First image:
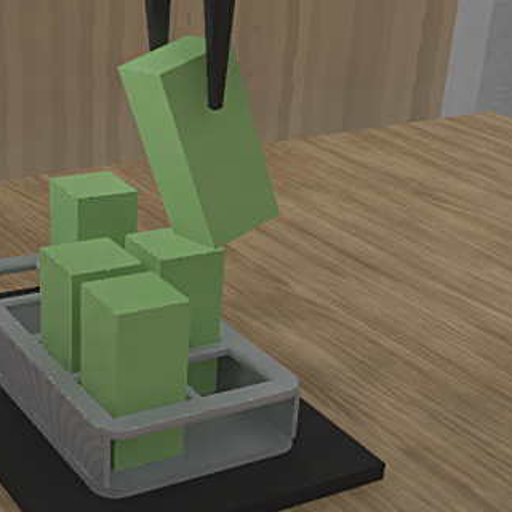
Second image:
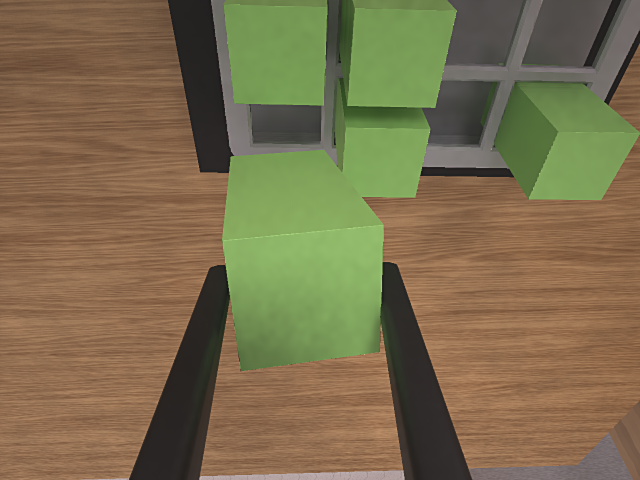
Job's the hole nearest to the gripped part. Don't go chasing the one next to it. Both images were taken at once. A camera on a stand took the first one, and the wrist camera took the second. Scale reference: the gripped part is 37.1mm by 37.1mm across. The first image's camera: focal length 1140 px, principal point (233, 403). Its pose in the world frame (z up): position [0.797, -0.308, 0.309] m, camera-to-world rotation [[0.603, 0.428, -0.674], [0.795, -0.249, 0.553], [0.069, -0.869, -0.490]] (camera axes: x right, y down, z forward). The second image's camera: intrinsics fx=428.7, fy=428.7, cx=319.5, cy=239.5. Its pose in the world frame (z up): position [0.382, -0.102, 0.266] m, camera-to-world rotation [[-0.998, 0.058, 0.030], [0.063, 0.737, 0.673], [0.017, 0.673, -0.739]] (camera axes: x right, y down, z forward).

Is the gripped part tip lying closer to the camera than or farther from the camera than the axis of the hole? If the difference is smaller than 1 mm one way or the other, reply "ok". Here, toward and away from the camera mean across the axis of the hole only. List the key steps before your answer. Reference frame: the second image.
The second image: tip at (281, 197), hole at (285, 113)
The first image: tip at (225, 224), hole at (216, 369)
Let g be the gap along the axis, d the offset away from the second image's camera, and s the offset to the right in the second image
s ≈ 1.3 mm
In the second image it looks 33.4 mm out along the axis: 0.44 g + 0.9 d - 0.01 s = 33.4
In the first image it looks 67.6 mm out along the axis: 0.89 g + 0.21 d + 0.41 s = 67.6
Solving: g = 75.3 mm, d = 0.3 mm
=> ok
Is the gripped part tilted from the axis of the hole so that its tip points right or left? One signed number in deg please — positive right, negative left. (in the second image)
-6
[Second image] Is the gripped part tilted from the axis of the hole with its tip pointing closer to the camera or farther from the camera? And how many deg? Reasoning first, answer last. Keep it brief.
If it were straight, the gripped part would be seen about 37° from end-on
It's seen about 19° from end-on
Its back end leans 37 - 19 = 18° closer to the camera, so its tip points farther from the camera
=> farther, 18 degrees
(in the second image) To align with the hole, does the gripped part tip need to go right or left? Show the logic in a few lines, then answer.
Tip at (281, 197), hole at (285, 113)
Gap along the axis ≈ 75.6 mm
Pushed straight in, it lands at (288, 114)
Its miss has a component of 2.4 px right
Scale that way ≈ 1.84 px/mm
Offset = 2.4 / 1.84 = 1.3 mm
=> left
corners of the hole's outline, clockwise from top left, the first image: (163, 360), (229, 346), (271, 378), (202, 395)
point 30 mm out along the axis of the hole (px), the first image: (220, 314)
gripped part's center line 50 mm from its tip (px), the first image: (194, 123)
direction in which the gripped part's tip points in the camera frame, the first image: [0.27, 0.81, 0.51]
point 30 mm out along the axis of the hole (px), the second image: (283, 141)
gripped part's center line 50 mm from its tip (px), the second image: (294, 247)
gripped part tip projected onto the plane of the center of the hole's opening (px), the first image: (216, 368)
